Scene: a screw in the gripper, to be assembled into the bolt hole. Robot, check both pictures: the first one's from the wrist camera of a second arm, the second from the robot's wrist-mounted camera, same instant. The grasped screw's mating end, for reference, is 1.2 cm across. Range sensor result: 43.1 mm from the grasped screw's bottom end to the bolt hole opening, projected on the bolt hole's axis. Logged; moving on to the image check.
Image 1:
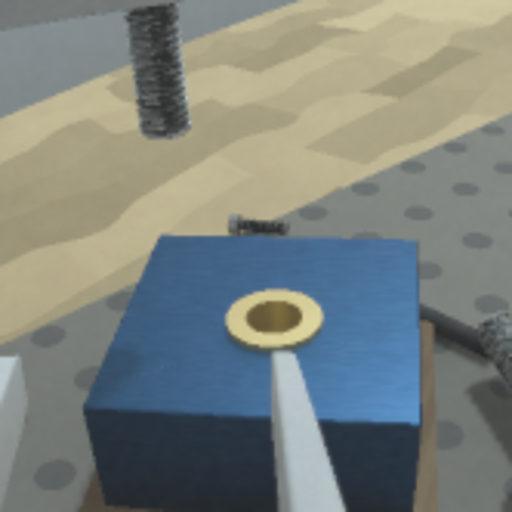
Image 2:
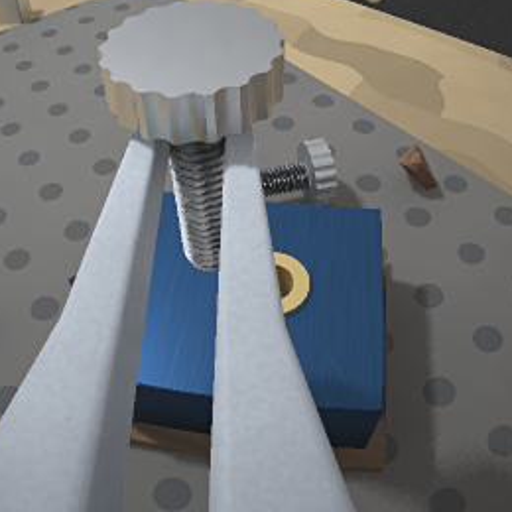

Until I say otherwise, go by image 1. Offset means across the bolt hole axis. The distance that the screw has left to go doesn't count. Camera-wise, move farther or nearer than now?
Nearer
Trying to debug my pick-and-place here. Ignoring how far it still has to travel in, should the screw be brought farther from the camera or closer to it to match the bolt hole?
Closer
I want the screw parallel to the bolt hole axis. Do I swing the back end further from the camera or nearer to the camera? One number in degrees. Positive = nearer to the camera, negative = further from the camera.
+1
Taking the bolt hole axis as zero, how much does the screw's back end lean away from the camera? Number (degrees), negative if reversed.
+1
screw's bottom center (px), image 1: [165, 130]
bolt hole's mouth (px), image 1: [274, 316]
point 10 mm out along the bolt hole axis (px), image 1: [272, 280]
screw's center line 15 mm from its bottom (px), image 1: [157, 67]
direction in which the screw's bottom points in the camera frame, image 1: [0.10, 0.83, 0.55]
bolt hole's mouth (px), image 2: [270, 282]
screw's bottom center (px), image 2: [213, 250]
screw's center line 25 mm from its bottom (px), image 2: [203, 163]
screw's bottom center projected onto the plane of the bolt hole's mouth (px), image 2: [223, 347]
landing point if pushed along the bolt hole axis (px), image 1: [185, 291]
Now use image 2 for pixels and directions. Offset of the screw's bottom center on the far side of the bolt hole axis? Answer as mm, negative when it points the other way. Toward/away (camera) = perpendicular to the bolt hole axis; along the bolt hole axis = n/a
-21
